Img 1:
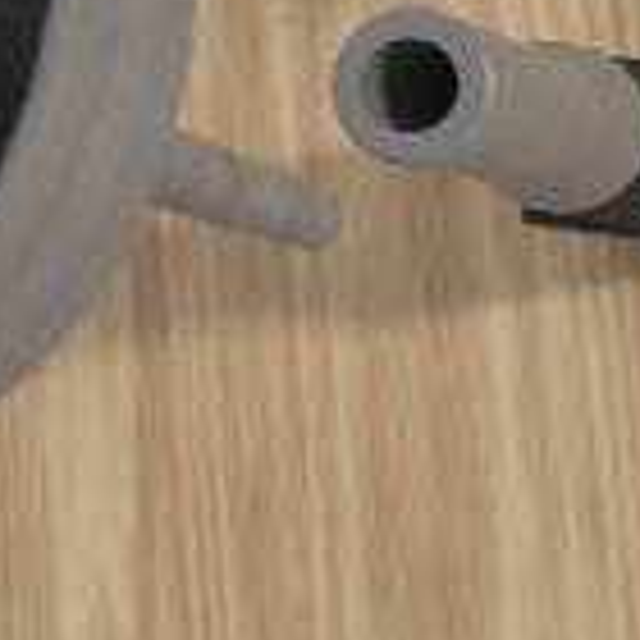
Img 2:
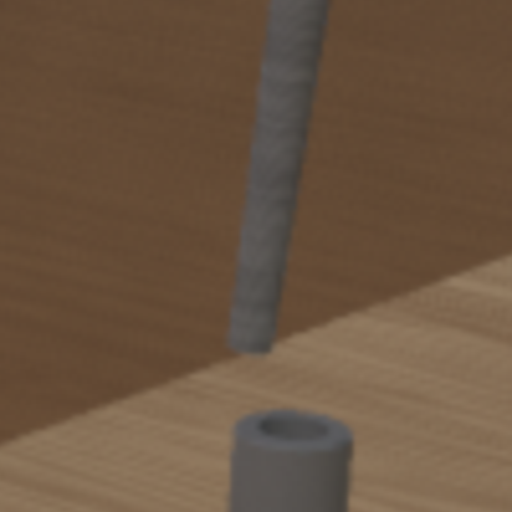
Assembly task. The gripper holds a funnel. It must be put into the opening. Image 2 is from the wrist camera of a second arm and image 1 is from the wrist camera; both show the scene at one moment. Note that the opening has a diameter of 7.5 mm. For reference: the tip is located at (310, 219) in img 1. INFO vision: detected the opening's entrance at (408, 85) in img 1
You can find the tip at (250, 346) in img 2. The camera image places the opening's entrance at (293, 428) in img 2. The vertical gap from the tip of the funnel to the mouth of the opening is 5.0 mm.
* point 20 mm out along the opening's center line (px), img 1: (303, 55)
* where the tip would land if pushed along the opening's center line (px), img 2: (247, 392)
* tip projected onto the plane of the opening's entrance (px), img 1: (336, 222)
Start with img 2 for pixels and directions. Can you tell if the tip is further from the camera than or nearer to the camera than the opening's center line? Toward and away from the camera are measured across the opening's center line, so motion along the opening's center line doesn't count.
further
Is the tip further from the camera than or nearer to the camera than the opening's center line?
further
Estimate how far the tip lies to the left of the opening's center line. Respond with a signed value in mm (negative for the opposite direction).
5.1
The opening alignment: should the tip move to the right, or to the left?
right
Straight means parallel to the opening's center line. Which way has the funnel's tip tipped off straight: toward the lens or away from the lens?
Away from the lens, by 3°.
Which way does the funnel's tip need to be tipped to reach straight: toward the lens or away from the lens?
Toward the lens, by 3°.
